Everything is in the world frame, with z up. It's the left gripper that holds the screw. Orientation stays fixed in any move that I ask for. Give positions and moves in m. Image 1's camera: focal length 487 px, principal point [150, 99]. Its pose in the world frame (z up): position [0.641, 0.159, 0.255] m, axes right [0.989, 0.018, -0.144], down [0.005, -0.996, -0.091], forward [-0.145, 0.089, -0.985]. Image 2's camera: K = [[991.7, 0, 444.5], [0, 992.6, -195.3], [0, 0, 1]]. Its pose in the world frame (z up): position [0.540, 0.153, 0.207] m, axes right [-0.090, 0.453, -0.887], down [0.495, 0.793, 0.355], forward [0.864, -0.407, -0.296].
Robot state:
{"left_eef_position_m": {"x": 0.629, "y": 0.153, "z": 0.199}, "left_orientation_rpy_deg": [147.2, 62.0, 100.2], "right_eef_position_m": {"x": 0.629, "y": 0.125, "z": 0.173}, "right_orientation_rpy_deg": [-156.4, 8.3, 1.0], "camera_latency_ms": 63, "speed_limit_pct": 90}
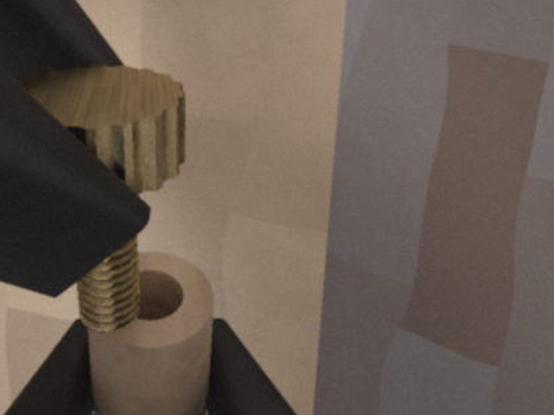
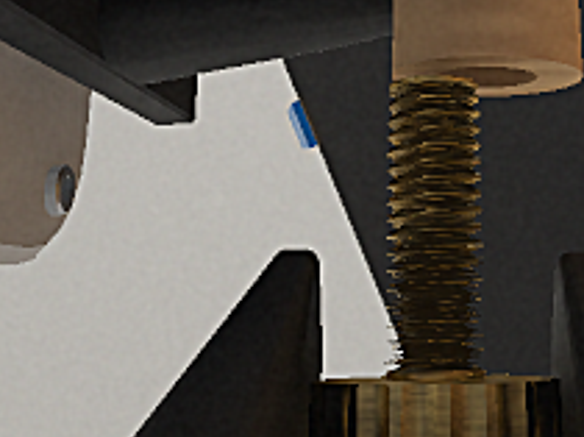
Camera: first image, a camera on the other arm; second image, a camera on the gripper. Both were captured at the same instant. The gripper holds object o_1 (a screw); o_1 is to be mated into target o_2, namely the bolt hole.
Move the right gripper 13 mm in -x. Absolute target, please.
{"x": 0.616, "y": 0.125, "z": 0.173}

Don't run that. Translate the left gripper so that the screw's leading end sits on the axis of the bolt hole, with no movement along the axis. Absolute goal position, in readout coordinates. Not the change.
{"x": 0.634, "y": 0.155, "z": 0.194}
